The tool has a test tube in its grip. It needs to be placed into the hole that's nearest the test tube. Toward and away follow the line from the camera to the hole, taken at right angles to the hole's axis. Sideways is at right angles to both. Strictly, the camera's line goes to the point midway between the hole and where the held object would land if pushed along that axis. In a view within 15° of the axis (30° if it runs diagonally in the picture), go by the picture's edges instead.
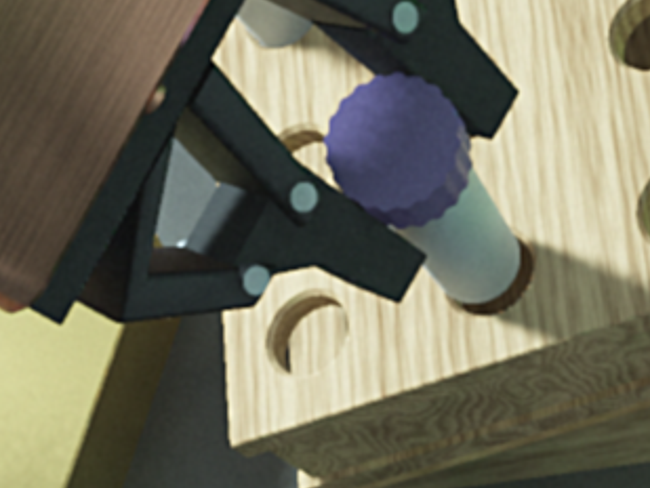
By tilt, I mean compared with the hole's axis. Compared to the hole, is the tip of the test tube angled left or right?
Left.
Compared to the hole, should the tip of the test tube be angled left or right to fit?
Right.
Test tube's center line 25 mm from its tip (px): (446, 218)
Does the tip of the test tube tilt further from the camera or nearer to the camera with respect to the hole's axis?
Further
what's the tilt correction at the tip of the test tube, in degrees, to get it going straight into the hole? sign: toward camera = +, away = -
+17°
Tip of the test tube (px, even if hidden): (476, 260)
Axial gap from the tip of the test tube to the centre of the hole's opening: 4.3 mm
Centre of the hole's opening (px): (488, 271)
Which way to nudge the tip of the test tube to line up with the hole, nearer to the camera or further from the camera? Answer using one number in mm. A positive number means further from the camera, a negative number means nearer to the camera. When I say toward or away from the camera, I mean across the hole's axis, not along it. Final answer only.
-0.9
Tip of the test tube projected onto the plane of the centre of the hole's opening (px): (485, 269)
